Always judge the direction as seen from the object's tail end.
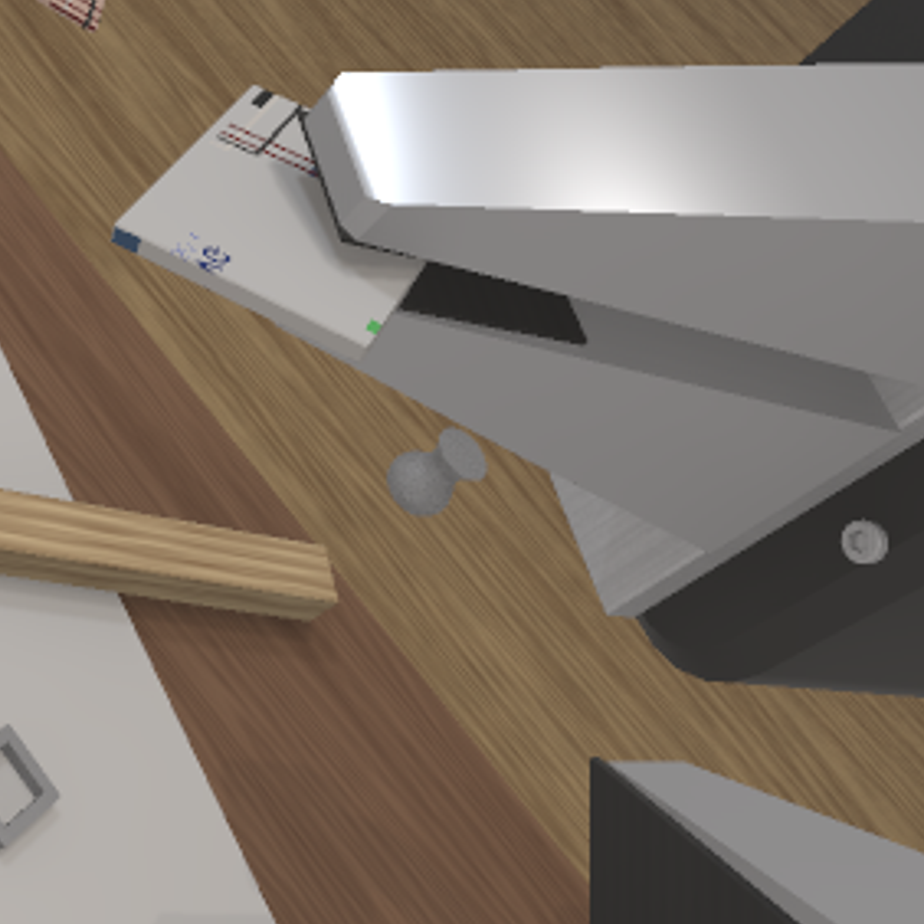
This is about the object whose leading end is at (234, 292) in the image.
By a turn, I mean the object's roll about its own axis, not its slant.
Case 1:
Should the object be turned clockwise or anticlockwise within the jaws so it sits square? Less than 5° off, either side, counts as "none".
anticlockwise
